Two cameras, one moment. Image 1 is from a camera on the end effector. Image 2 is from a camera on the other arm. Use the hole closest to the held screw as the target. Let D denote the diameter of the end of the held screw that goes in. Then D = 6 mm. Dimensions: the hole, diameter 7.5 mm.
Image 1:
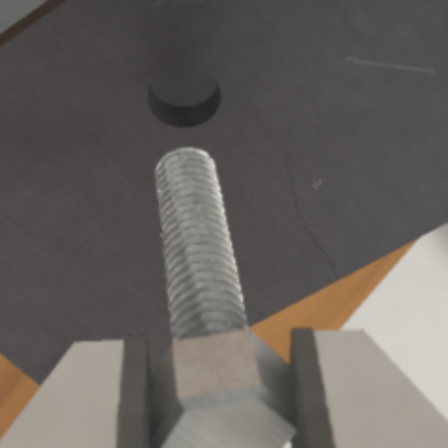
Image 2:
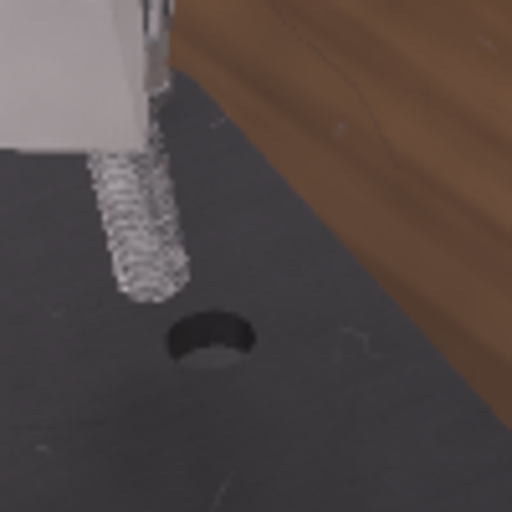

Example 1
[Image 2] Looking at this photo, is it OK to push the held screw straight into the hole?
Not yet. Swing the held screw's back end 4° right and 5° away from the camera, pivoting on its leading end. Move the held screw 4.1 mm right and 0.9 mm toward the camera. Then slide it straight in.
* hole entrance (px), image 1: (184, 97)
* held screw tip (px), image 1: (185, 169)
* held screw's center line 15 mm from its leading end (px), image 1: (204, 293)
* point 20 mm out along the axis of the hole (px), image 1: (184, 235)
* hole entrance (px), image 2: (210, 339)
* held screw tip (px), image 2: (153, 278)
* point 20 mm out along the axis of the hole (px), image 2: (189, 144)
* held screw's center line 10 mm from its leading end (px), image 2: (133, 187)
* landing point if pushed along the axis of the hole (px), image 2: (160, 337)
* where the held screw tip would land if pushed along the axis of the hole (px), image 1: (184, 131)
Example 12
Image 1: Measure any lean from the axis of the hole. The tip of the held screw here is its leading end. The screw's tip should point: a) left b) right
b
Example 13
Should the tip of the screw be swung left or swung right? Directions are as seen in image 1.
It should be swung right.
